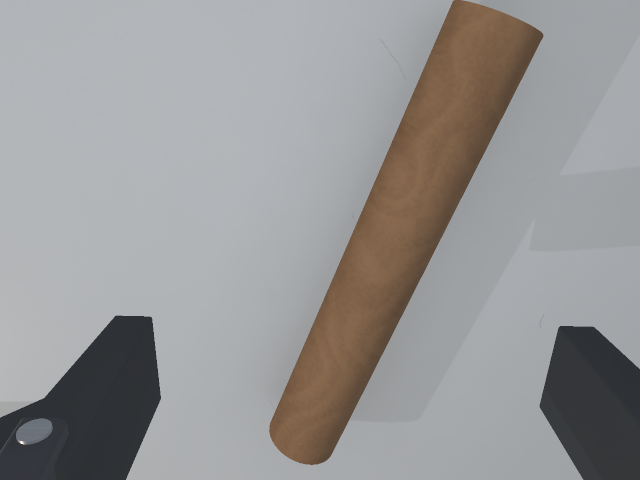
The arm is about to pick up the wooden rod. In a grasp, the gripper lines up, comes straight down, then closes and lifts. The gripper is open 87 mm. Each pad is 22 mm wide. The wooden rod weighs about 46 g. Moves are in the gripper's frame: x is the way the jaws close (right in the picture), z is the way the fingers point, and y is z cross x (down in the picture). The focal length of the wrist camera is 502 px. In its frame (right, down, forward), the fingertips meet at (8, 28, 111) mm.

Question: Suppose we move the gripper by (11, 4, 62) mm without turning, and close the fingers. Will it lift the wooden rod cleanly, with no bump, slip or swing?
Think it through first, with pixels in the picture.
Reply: Open fingertips: (243, 260) and (499, 267)
Their height above the table: 3 mm
Way in: clear.
The fingers overlap it by 22 mm from their tips.
Width at the pads: 33 mm
Once gripped, the pads press on it head-on.
Weight: about 46 g
Center of mass: (383, 262), 5 mm horizontally from the middle of where it's gripped
The pads can hold that.
Answer: Yes

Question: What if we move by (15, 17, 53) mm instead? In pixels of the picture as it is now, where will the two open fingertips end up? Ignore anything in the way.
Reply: (254, 309) and (515, 315)

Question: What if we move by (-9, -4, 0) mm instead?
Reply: (113, 343) and (511, 352)
